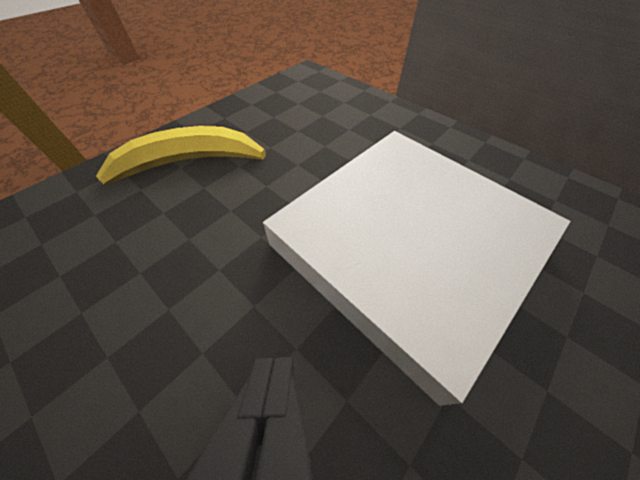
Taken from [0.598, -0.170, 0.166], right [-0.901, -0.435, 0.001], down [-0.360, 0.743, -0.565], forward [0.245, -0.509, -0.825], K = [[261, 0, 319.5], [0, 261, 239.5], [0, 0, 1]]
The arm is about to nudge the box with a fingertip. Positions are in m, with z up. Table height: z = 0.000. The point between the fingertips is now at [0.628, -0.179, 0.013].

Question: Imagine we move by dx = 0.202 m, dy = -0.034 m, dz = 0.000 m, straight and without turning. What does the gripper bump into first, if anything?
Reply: Nothing

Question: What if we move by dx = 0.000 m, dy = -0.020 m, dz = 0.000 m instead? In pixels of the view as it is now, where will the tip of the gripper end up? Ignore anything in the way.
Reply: [292, 335]

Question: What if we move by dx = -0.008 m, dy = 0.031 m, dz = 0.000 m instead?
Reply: [253, 446]

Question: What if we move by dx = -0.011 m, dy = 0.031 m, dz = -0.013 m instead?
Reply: [264, 446]
